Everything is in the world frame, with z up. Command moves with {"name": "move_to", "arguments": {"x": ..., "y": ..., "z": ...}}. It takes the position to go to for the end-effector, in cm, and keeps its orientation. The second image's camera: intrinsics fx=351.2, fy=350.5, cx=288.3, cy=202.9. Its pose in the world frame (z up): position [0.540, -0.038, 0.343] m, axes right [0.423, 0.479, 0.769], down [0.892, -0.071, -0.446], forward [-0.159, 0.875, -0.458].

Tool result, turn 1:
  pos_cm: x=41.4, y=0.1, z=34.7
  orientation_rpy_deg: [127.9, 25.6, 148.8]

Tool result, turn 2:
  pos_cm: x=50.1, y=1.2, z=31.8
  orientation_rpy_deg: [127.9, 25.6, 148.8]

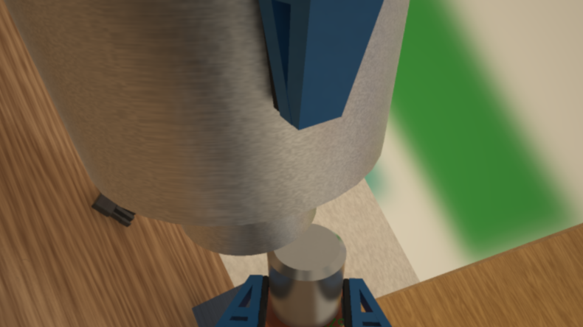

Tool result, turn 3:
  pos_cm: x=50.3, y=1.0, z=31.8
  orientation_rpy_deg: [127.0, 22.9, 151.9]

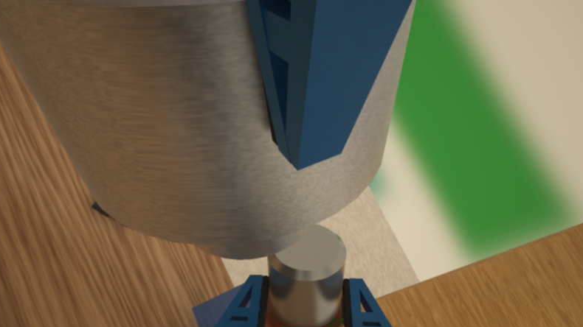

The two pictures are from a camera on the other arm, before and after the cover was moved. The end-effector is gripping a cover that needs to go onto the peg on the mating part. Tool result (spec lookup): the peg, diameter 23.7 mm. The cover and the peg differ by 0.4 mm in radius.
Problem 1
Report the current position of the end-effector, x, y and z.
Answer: x=50.3, y=1.0, z=31.8
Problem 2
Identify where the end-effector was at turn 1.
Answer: x=41.4, y=0.1, z=34.7
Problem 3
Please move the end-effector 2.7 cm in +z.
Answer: {"name": "move_to", "arguments": {"x": 50.3, "y": 1.0, "z": 34.5}}
